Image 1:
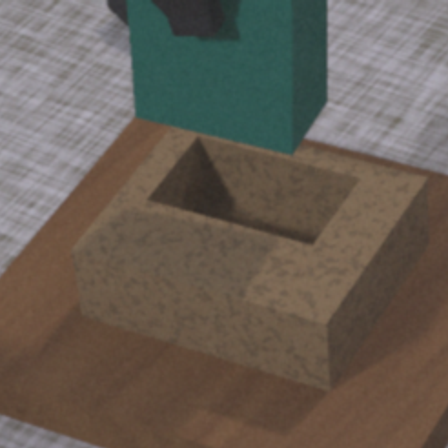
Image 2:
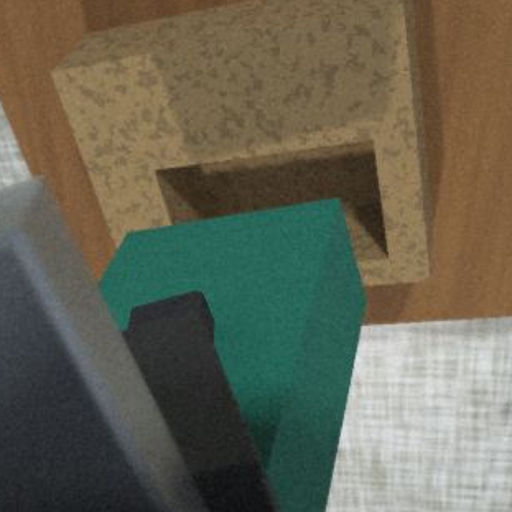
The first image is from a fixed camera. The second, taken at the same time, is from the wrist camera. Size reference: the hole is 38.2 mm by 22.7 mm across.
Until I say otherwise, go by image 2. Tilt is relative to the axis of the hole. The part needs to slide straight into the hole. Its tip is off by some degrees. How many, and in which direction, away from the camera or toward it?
3 degrees, toward the camera.
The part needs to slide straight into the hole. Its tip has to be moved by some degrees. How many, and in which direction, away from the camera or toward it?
3 degrees, away from the camera.
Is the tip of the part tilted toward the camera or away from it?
toward
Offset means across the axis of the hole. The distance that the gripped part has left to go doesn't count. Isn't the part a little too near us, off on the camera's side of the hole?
Yes
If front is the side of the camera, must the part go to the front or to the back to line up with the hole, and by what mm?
To the back, 4.4 mm.
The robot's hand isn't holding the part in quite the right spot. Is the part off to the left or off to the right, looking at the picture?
It's off to the left.
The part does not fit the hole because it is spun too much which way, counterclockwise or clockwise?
counterclockwise
